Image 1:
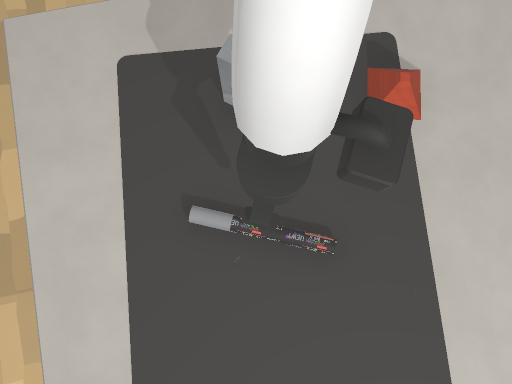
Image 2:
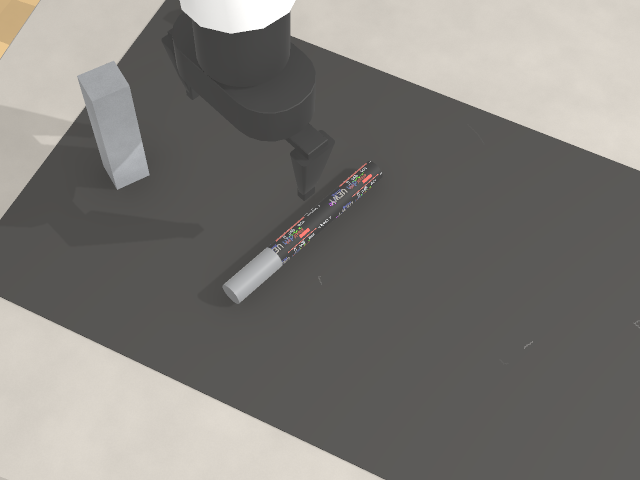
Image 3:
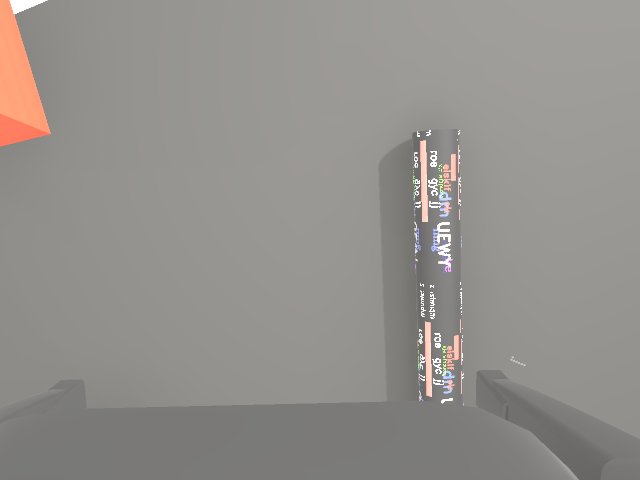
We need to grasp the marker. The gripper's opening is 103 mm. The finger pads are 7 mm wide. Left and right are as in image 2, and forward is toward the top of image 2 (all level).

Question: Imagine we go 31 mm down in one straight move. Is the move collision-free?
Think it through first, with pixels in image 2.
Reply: Path of the gripper's tip: (248, 142) to (250, 168)
Height above the table: 57 mm to 26 mm
Nothing is in the way.
Answer: Yes
